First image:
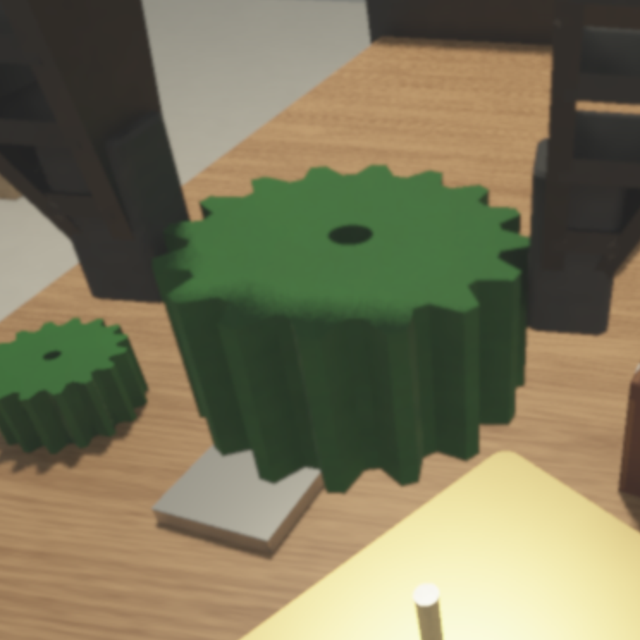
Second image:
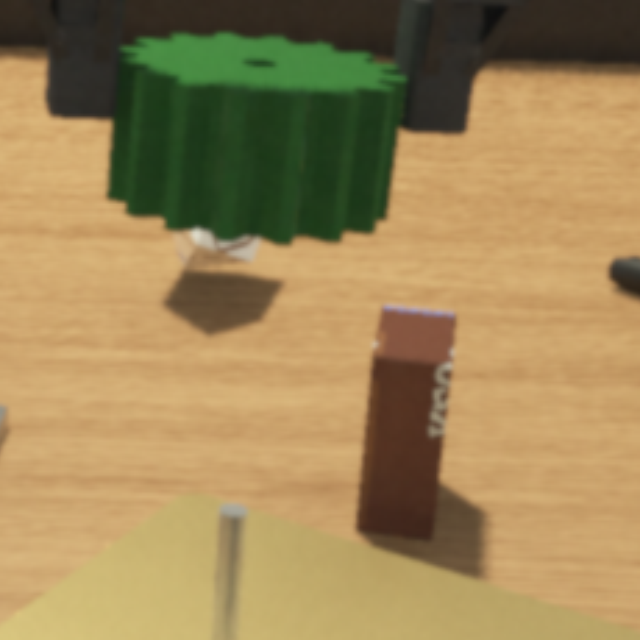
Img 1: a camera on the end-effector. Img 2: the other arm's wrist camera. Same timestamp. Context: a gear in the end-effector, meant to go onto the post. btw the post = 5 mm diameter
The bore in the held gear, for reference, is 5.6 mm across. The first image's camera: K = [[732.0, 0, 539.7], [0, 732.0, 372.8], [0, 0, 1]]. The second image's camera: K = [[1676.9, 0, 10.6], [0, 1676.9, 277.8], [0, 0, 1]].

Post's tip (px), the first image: (426, 594)
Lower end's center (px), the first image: (368, 377)
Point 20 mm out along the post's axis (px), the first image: (417, 527)
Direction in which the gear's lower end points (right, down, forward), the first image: [-0.05, 0.79, 0.61]
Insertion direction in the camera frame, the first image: [-0.01, 0.79, 0.61]
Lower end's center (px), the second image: (244, 201)
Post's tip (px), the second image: (233, 509)
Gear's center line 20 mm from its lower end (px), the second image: (257, 80)
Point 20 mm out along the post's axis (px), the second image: (240, 406)
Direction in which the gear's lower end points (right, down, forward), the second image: [-0.05, 0.94, 0.33]
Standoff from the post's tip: 58.6 mm
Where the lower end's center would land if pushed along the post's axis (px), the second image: (222, 523)
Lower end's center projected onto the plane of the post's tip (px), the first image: (407, 615)
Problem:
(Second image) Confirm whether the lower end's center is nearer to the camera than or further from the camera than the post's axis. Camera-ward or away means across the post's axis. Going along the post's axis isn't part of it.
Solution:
Nearer
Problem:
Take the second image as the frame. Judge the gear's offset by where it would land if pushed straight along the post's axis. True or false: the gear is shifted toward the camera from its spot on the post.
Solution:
True
